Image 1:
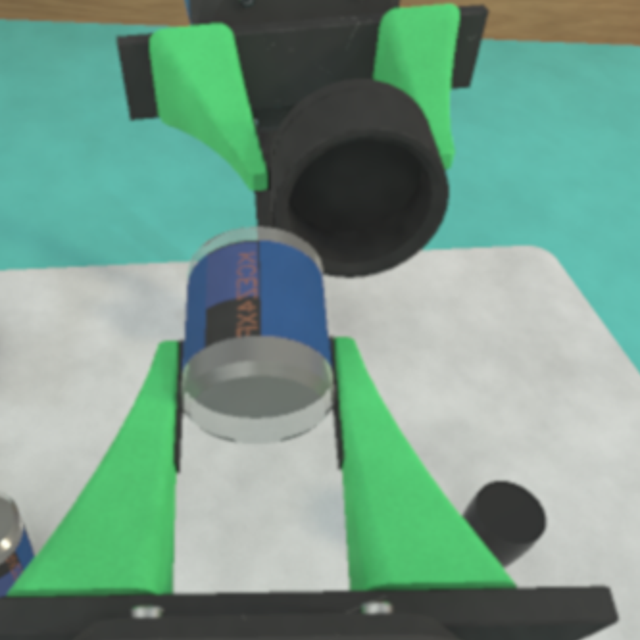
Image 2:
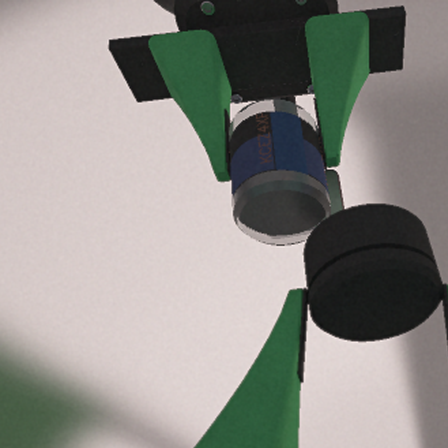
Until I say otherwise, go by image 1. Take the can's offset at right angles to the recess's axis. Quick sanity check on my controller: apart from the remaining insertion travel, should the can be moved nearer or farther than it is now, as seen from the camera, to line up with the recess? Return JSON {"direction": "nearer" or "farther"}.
{"direction": "nearer"}
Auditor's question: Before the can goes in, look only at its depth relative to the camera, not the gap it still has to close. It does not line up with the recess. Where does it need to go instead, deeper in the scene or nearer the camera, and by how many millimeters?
Nearer the camera, 5.1 mm
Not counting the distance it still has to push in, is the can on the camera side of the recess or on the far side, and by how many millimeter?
On the far side, 5.1 mm.
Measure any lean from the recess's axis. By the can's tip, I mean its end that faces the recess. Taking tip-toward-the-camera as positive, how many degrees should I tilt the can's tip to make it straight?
-7 degrees
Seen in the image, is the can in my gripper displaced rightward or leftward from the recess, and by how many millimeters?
Leftward, 26.3 mm
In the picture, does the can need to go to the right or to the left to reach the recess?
It needs to go to the right.
